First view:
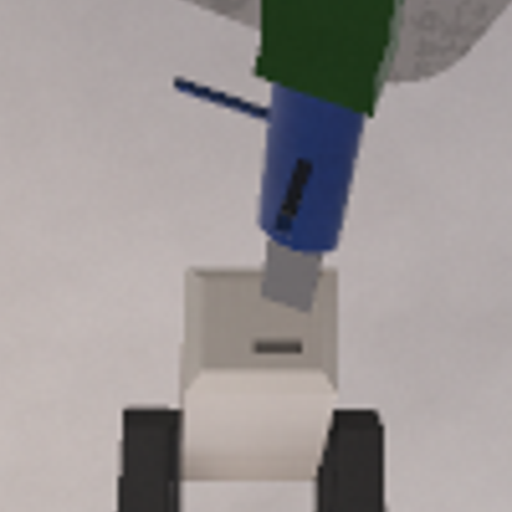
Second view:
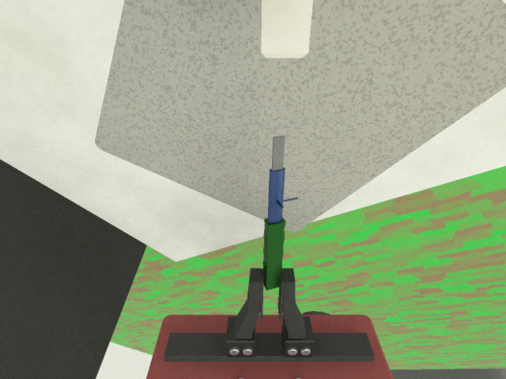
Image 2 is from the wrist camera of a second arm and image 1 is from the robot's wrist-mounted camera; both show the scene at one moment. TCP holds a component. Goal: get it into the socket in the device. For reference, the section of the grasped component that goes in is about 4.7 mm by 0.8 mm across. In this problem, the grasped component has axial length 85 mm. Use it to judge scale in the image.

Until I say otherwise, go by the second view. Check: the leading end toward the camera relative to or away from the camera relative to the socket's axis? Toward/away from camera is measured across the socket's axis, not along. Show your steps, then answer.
The second view: leading end at (279, 136), socket at (278, 56)
The first view: leading end at (286, 301), socket at (278, 346)
Let g be the gap along the axis, d the offset away from the second view's camera, and s the offset to the right in the second view
s ≈ 1.4 mm
In the second view it looks 28.1 mm out along the axis: 0.99 g - 0.13 d = 28.1
In the first view it looks 3.8 mm out along the axis: 0.36 g + 0.91 d - 0.23 s = 3.8
Solving: g = 27.5 mm, d = -6.4 mm
Answer: toward
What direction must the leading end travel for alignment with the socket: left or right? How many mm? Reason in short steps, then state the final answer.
Leading end at (279, 136), socket at (278, 56)
Gap along the axis ≈ 27.5 mm
Pushed straight in, it lands at (282, 59)
Its miss has a component of 4.2 px right
Scale that way ≈ 2.9 px/mm
Offset = 4.2 / 2.9 = 1.4 mm
Answer: left, 1.4 mm
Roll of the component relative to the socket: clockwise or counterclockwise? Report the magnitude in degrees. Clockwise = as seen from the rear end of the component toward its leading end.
clockwise, 19°
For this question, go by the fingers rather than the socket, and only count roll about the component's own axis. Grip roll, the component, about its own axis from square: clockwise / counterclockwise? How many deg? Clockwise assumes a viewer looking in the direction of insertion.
clockwise, 19°
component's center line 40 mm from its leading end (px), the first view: (324, 67)
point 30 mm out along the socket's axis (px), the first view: (298, 218)
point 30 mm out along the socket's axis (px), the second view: (275, 136)
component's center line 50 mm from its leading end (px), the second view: (274, 235)
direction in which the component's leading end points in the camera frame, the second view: [0.00, -0.85, -0.53]
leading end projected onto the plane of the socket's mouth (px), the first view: (269, 406)
